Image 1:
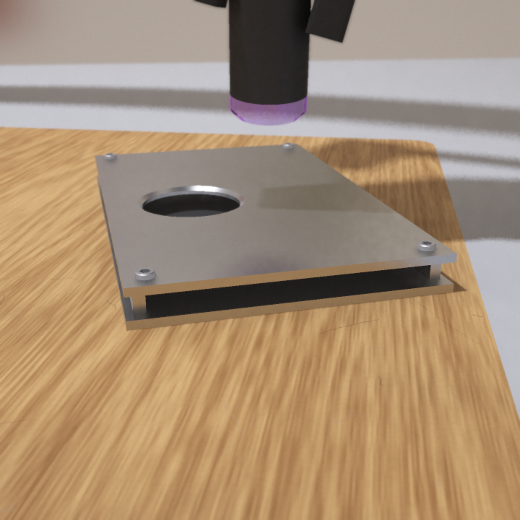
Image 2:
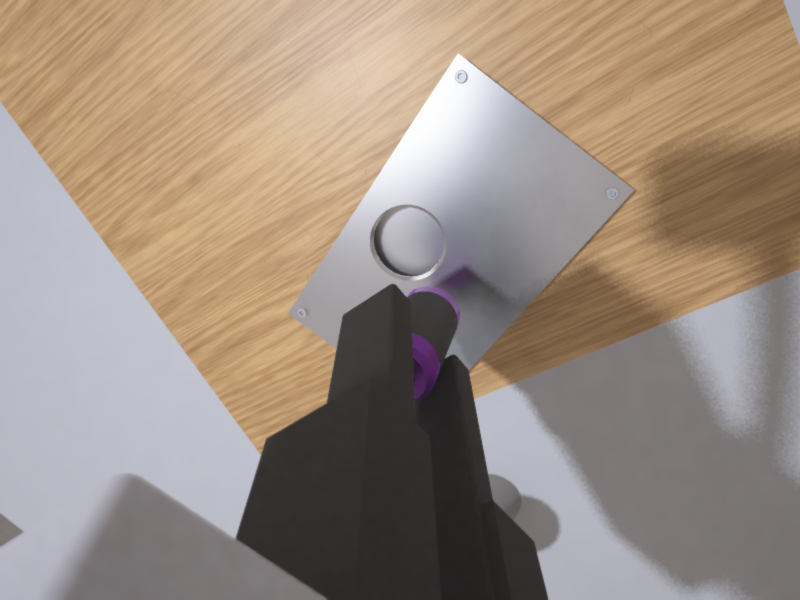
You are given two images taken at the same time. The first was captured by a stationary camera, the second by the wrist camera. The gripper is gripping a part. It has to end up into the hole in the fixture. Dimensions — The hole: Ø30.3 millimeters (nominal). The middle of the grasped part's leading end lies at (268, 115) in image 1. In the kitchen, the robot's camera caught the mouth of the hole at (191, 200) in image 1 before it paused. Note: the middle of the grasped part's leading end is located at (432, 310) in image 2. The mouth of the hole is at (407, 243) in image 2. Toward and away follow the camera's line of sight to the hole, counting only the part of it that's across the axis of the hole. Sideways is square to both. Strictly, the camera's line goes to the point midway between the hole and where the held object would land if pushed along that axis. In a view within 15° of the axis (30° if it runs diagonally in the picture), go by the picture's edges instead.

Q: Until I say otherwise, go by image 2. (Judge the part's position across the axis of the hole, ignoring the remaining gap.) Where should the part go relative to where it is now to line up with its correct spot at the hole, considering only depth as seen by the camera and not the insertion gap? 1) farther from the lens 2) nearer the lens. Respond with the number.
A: 2

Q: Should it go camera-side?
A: Yes.

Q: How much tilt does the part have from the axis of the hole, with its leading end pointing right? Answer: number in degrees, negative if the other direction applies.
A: 3

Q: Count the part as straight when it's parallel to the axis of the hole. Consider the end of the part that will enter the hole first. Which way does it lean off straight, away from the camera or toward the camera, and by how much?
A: Toward the camera, 8°

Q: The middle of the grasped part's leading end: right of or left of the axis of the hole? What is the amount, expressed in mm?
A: 21 mm right
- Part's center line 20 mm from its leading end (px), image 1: (269, 45)
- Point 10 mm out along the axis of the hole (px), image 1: (190, 168)
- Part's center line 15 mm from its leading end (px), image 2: (421, 329)
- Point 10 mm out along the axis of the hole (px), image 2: (403, 249)
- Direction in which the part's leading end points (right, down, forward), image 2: [0.29, -0.43, 0.85]
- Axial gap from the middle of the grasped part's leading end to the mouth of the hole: 26 mm
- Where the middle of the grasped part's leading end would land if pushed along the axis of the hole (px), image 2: (440, 288)
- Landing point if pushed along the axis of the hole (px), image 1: (268, 201)

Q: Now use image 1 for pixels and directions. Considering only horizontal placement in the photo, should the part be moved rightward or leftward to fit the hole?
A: It should be moved leftward.
